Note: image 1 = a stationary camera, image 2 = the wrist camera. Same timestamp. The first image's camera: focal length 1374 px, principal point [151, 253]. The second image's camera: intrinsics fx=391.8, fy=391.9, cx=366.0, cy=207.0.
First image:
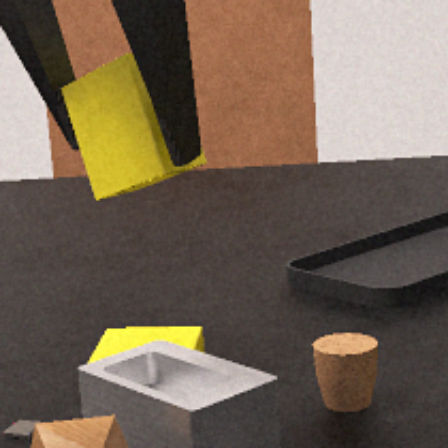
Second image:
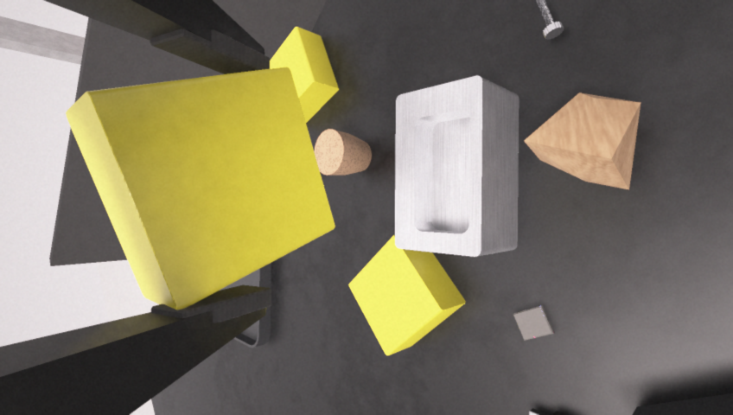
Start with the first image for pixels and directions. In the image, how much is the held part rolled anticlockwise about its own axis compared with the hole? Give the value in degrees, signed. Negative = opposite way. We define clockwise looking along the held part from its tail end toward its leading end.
1
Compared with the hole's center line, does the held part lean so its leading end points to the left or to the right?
Right
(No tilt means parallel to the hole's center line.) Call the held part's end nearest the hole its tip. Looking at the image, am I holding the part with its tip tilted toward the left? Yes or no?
No
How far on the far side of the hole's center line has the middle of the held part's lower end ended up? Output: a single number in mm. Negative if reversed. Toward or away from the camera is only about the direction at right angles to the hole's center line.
0
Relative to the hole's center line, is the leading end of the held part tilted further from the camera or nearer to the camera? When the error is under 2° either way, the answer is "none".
Nearer
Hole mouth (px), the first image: [166, 373]
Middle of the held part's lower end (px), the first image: [150, 182]
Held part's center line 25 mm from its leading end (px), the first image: [134, 132]
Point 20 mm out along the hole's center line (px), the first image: [163, 335]
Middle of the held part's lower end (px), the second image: [290, 155]
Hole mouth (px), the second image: [440, 173]
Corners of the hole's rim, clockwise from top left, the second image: [414, 118], [470, 108], [469, 234], [413, 231]
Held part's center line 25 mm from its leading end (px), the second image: [229, 175]
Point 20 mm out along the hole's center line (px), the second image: [418, 170]
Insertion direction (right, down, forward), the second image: [0.70, 0.00, 0.71]
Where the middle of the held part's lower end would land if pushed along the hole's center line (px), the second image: [441, 172]
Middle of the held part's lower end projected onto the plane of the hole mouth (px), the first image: [165, 374]
